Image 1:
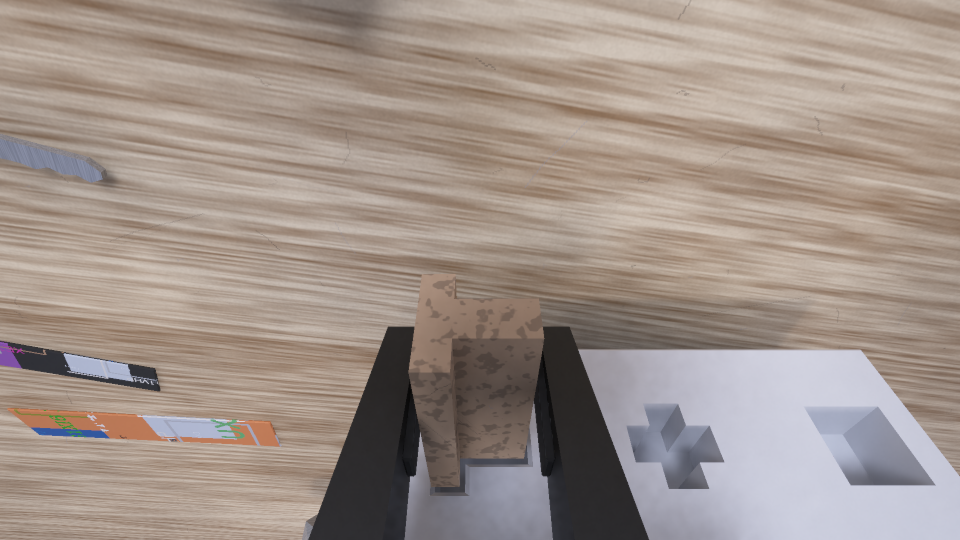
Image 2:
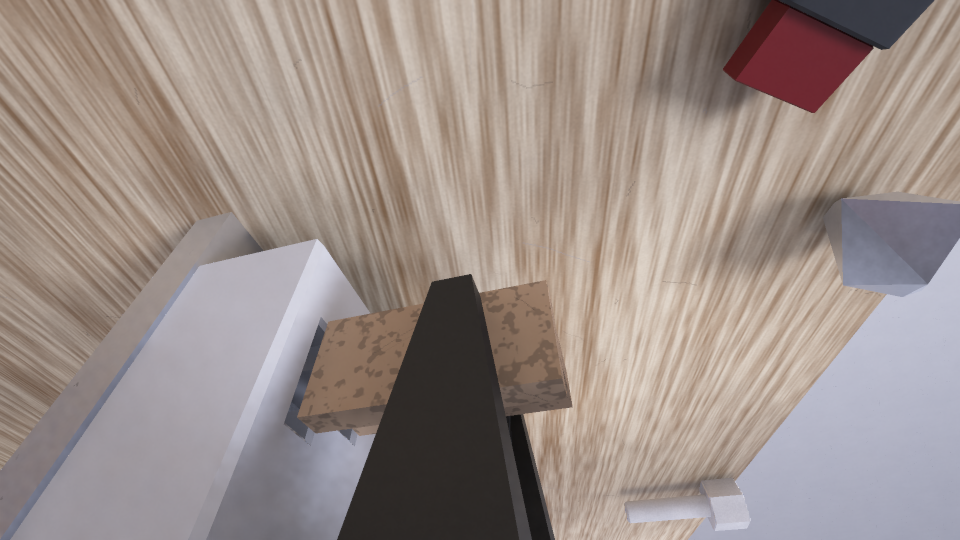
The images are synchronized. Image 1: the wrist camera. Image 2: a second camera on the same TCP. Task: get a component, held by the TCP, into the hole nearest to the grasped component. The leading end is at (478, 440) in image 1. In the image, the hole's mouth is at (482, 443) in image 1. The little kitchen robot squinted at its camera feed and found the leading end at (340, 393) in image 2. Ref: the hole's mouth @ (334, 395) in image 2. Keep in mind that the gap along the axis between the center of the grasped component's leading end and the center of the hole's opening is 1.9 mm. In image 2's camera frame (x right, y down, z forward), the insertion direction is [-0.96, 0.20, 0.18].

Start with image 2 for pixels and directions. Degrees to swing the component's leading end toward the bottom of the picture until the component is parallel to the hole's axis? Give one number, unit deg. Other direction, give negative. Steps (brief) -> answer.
Leading end at (340, 393)
30 mm back along its center line: (480, 371)
If it were straight, that would be at (480, 371)
The difference has a component of 0.0 px toward the top of the picture
At about 5.31 px/mm, that's 0.0 / 5.31 = 0.0 mm
Its rear end leans asin(0.0 / 30) = 0° that way
=> 0
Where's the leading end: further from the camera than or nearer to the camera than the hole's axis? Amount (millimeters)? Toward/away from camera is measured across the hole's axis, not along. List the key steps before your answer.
Image 2: leading end at (340, 393), hole at (334, 395)
Image 1: leading end at (478, 440), hole at (482, 443)
Let g be the gap along the axis, d the offset away from image 2's camera, and s the offset downward in image 2
s ≈ -0.4 mm
In image 2 it looks 1.2 mm out along the axis: 0.86 g + 0.51 d = 1.2
In image 1 it looks -0.9 mm across the axis (right is positive): 0.82 d + 0.57 s = -0.9
Solving: g = 1.9 mm, d = -0.8 mm
=> 0.8 mm nearer
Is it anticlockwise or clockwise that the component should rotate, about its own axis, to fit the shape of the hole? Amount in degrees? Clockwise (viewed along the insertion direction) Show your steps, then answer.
Across its leading end, its midline runs from (327, 443) to (351, 350)
Matched to the hole, that would run from (327, 443) to (351, 350)
So it's rolled about 0°
=> 0 degrees
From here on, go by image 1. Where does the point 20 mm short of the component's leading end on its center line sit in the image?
(478, 397)
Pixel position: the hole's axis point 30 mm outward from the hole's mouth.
(483, 375)
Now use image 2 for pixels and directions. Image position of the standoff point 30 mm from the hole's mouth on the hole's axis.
(472, 374)
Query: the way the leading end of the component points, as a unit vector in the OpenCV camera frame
[-0.96, 0.20, 0.18]
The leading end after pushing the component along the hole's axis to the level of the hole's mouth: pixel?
(332, 394)
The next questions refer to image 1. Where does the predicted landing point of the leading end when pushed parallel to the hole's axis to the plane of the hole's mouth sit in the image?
(478, 443)
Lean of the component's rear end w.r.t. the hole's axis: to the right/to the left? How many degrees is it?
0 degrees
